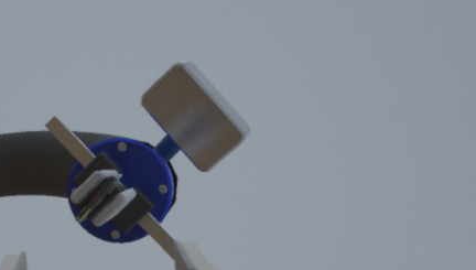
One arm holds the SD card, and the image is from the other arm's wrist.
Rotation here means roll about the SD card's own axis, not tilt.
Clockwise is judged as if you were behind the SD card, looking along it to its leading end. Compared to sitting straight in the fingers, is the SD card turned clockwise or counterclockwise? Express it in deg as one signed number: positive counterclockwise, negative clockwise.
-6
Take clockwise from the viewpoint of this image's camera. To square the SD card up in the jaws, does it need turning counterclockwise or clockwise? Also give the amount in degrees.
6° clockwise
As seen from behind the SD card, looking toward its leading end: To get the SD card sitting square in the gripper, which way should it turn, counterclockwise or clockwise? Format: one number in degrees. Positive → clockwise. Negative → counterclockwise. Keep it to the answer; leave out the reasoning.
-6
